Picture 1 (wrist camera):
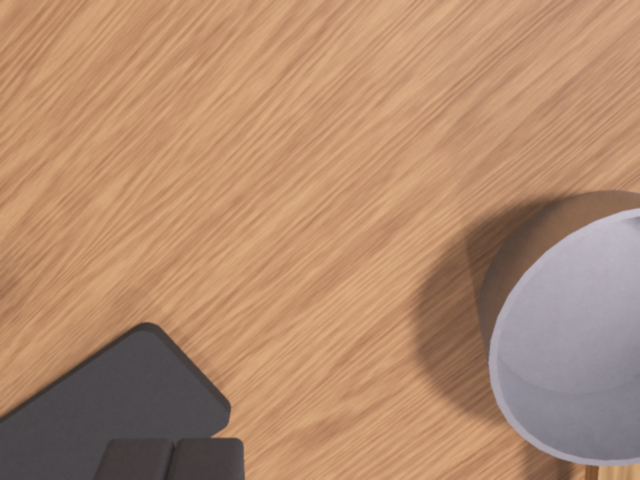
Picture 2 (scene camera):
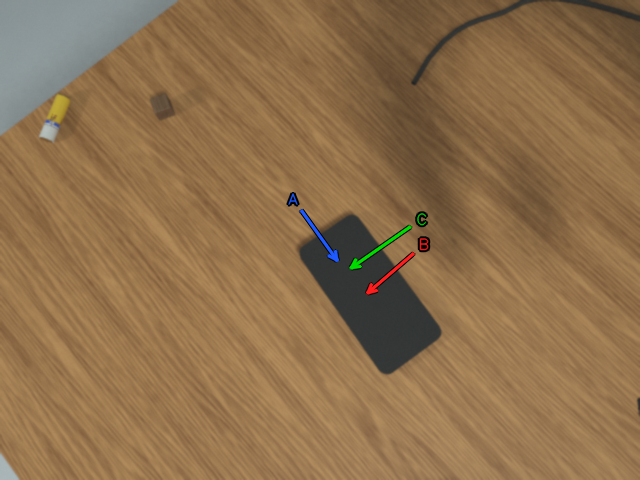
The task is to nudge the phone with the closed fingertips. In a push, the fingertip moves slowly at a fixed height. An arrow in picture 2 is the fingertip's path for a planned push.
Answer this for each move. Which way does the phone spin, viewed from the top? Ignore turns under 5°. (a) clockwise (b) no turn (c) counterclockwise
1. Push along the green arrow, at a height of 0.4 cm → c
